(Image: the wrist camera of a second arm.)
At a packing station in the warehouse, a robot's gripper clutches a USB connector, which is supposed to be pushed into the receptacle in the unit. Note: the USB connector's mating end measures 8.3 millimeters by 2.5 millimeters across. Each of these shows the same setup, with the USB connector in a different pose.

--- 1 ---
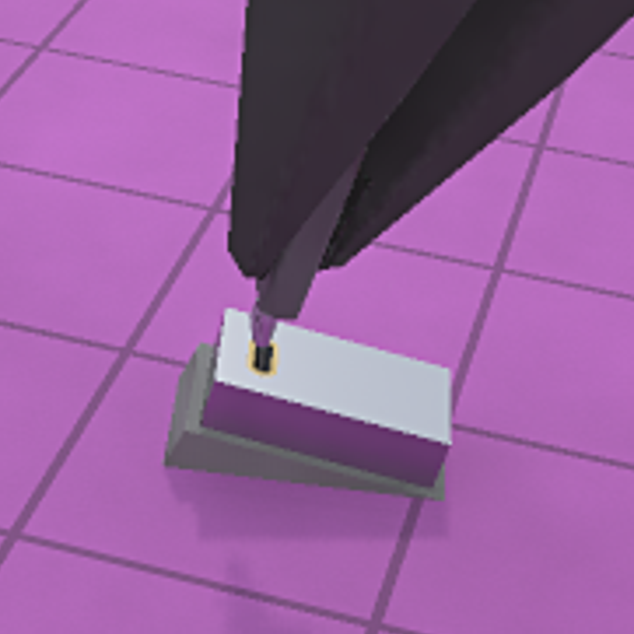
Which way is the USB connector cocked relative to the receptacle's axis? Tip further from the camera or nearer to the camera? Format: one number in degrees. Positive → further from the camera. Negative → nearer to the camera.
0
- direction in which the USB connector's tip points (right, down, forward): [-0.28, 0.76, 0.59]

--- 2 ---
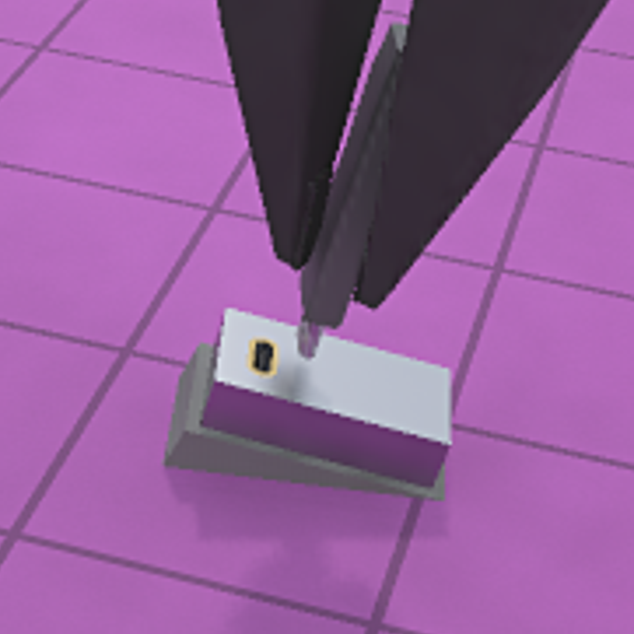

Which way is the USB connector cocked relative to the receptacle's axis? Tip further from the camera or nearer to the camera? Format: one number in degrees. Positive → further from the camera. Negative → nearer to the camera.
-4
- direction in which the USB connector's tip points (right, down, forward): [-0.25, 0.81, 0.52]

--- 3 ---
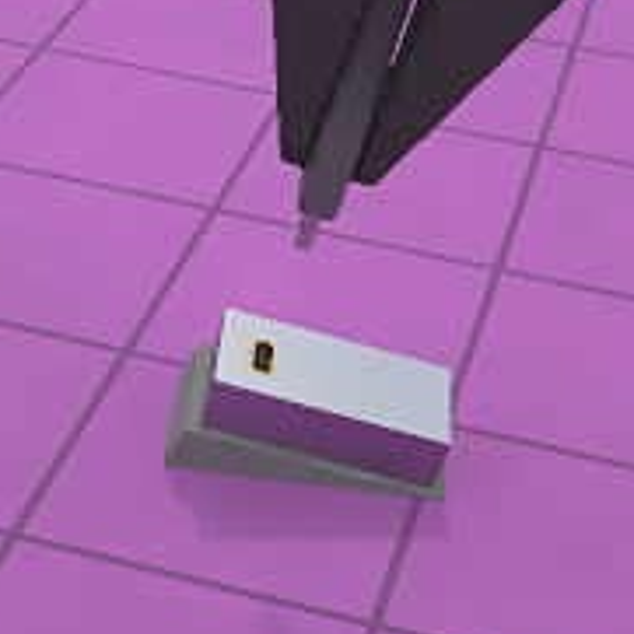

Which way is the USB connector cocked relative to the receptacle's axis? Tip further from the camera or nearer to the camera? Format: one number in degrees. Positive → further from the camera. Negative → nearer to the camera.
0
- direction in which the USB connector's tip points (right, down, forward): [-0.24, 0.77, 0.59]

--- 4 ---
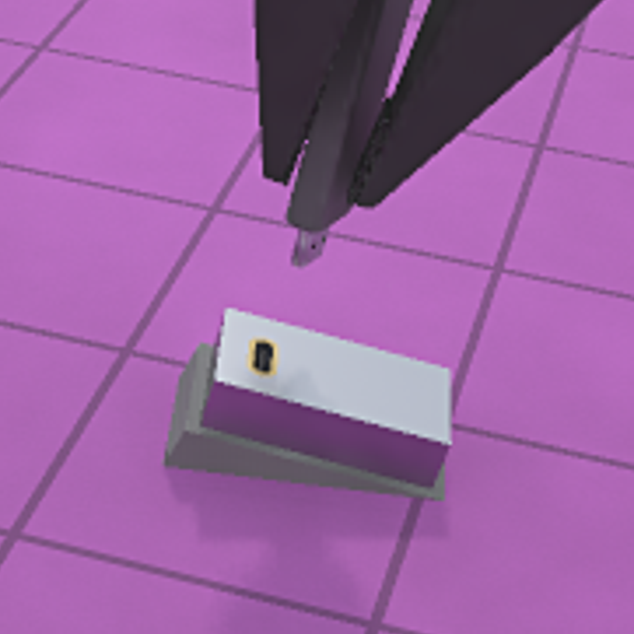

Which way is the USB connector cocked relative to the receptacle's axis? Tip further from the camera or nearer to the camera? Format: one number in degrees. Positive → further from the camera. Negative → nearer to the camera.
-5
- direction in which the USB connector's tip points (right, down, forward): [-0.21, 0.84, 0.51]

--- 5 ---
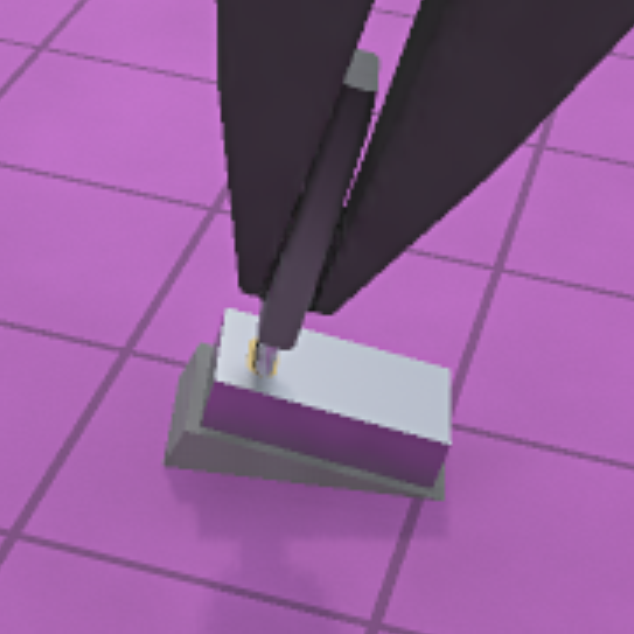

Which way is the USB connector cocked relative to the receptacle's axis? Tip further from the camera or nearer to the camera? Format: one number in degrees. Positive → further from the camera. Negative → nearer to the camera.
+2
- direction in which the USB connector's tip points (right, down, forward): [-0.23, 0.76, 0.61]

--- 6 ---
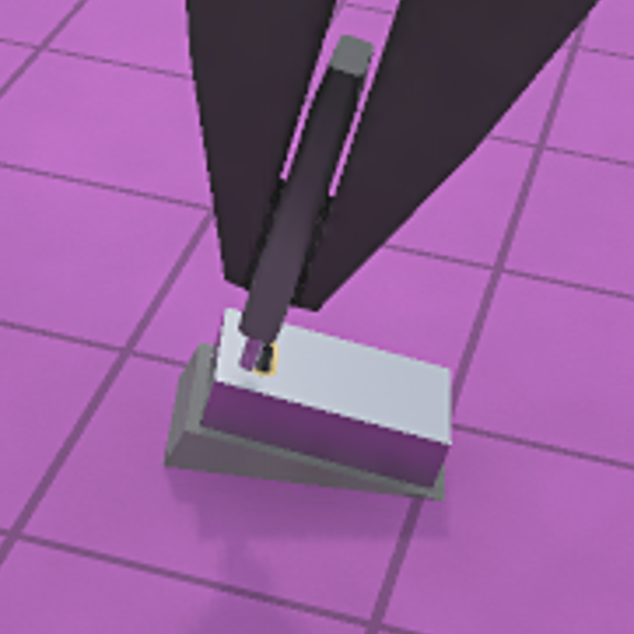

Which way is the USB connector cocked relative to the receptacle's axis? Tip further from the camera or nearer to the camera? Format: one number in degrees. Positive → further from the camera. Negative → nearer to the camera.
0
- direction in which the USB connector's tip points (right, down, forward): [-0.24, 0.77, 0.59]

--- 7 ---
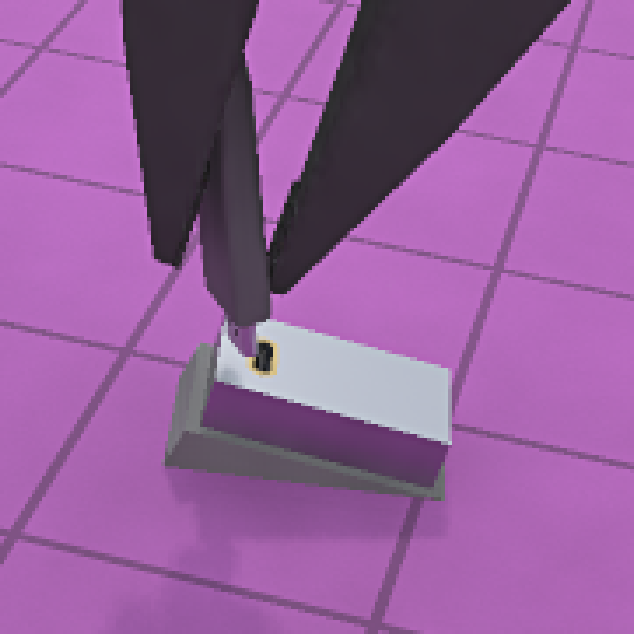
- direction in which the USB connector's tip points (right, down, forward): [0.11, 0.81, 0.58]

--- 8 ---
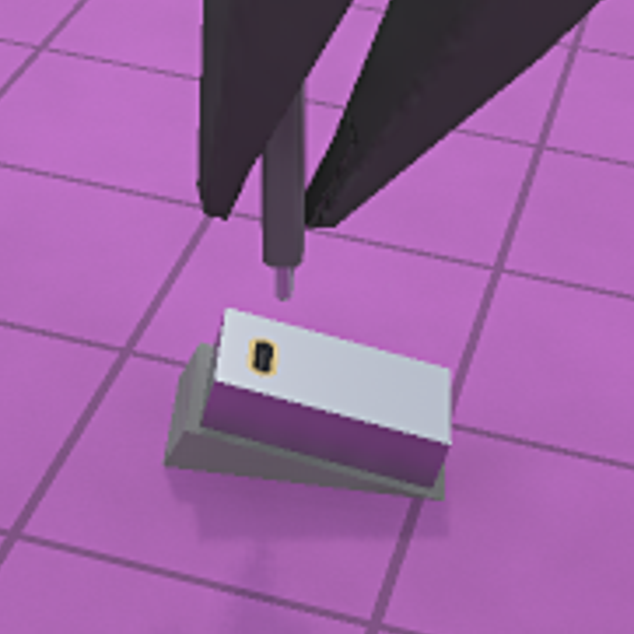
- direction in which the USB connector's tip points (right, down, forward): [0.05, 0.81, 0.58]
